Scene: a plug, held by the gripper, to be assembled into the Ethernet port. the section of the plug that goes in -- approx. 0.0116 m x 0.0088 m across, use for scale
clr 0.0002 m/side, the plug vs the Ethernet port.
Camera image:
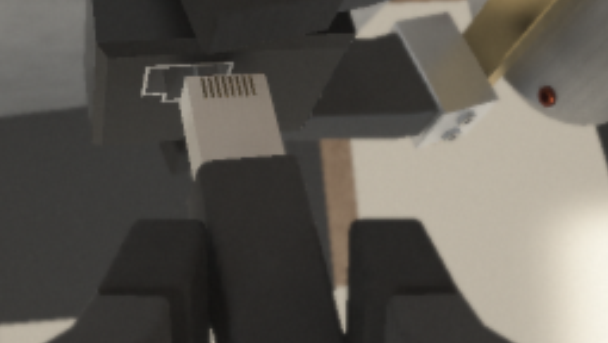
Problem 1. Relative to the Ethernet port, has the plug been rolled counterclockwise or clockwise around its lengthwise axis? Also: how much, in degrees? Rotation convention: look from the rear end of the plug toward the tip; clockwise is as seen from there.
clockwise, 0.7°
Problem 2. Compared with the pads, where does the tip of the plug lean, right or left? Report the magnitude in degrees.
left, 12.2°
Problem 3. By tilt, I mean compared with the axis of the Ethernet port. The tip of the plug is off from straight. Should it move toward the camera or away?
toward
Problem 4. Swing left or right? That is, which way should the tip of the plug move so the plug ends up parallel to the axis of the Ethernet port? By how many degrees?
right, 0.6°
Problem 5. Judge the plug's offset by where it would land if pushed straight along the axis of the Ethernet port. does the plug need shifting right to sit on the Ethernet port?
no
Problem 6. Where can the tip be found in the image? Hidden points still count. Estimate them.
(221, 86)
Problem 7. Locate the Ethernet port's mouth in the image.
(186, 78)
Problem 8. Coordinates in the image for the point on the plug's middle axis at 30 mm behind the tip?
(263, 281)
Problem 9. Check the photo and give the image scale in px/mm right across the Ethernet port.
6.7
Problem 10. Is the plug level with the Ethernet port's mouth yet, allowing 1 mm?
no
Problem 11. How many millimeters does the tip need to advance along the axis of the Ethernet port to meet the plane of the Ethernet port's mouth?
3 mm
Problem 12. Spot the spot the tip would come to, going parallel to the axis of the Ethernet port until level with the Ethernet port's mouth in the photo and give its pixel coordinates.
(217, 69)
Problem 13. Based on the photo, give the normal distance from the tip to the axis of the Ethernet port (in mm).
5 mm
